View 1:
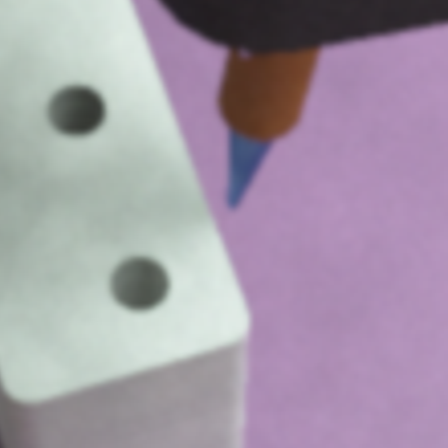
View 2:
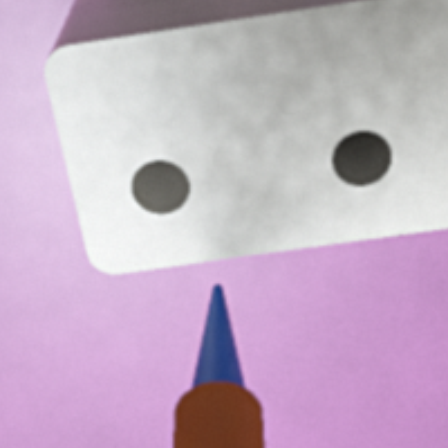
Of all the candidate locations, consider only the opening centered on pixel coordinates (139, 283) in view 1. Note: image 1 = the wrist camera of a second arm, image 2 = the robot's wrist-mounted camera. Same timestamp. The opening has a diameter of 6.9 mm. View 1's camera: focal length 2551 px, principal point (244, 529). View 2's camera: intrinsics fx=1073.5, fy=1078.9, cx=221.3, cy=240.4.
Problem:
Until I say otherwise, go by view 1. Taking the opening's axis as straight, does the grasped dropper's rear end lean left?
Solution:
No

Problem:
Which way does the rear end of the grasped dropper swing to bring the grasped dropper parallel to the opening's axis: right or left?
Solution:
Left

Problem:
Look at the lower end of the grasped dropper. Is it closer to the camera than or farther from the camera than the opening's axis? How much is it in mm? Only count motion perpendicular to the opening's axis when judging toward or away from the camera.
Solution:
Farther, 8 mm

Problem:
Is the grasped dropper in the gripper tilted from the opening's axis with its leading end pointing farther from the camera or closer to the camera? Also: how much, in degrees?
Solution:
Closer, 1°

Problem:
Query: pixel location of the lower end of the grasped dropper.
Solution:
(232, 204)

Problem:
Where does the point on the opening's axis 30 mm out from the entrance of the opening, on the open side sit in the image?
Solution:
(134, 149)

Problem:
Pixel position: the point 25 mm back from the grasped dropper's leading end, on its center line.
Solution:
(265, 83)

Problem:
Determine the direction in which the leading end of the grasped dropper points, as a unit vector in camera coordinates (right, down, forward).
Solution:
[-0.14, 0.38, 0.92]

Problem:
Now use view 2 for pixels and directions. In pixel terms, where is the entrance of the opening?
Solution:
(160, 187)

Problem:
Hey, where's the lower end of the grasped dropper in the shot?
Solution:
(217, 288)

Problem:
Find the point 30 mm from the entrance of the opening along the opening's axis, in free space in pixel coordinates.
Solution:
(144, 327)

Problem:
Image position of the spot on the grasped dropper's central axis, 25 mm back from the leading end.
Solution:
(218, 442)

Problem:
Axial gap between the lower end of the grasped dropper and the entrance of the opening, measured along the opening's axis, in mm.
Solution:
3 mm

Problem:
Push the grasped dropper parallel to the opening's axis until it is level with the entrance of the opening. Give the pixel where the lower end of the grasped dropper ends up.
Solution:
(217, 276)

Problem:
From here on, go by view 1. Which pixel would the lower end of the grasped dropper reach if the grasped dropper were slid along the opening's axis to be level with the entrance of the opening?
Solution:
(232, 216)
